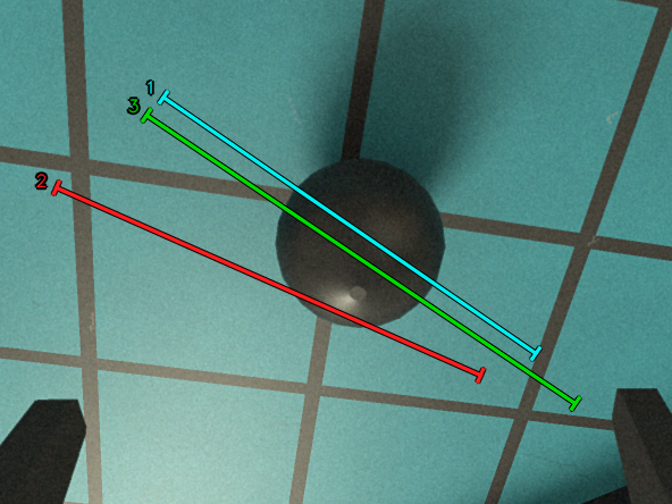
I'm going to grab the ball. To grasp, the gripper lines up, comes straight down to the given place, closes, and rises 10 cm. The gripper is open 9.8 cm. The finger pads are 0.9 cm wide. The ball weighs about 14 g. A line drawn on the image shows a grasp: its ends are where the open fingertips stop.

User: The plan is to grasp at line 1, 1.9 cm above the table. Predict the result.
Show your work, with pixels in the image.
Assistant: Open fingertips: [163, 97] and [535, 353]
Way in: clear.
The fingers overlap it by 1.7 cm from their tips.
Width at the pads: 3.4 cm
Once gripped, the pads press on it about 10° from head-on.
Weight: about 14 g
Center of mass: [361, 243], 0.3 cm horizontally from the middle of where it's gripped
The pads can hold that.
Answer: It's held firmly, and lifts cleanly.
